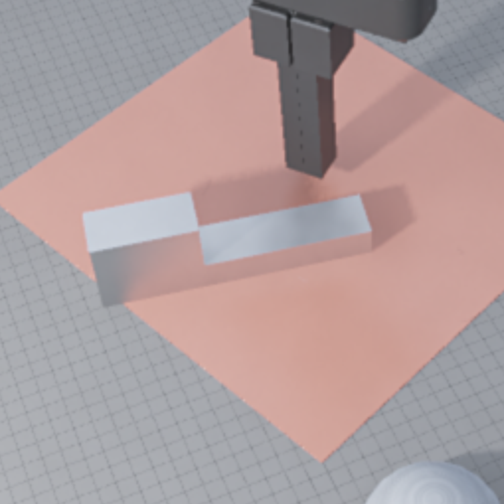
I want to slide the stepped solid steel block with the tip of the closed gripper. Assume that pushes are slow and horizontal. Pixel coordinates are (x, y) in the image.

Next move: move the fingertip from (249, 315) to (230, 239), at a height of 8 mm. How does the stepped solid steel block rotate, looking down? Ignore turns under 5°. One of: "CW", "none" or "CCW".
CCW
